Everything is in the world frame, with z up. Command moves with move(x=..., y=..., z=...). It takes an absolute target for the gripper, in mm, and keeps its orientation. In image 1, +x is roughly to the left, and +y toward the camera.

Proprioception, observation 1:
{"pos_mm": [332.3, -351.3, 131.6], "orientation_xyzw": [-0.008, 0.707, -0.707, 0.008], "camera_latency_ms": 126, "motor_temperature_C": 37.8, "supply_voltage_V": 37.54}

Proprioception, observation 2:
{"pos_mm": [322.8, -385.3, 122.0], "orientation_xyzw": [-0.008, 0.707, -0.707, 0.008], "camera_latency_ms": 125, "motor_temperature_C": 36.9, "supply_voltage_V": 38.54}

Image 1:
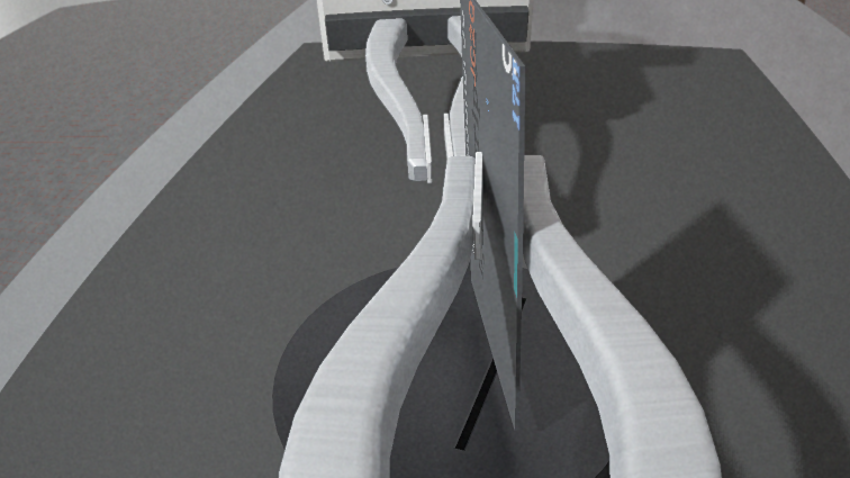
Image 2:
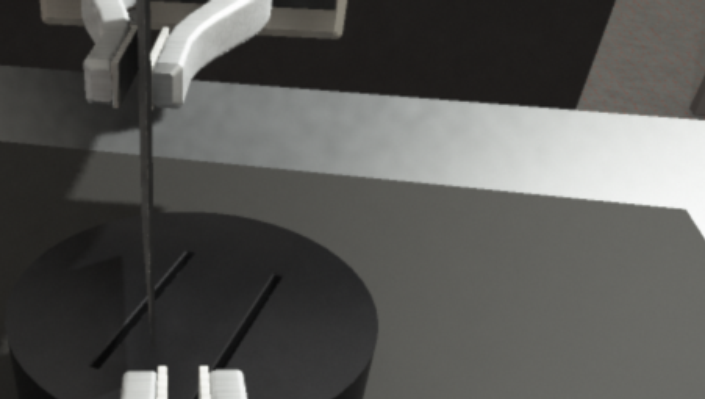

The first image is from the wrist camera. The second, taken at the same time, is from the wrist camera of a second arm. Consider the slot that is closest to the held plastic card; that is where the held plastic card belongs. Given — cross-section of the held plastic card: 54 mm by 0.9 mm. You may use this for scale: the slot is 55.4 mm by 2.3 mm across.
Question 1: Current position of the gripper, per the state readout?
[322.8, -385.3, 122.0]

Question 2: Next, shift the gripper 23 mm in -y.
move(x=322.8, y=-408.3, z=122.0)

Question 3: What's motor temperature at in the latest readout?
36.9 C
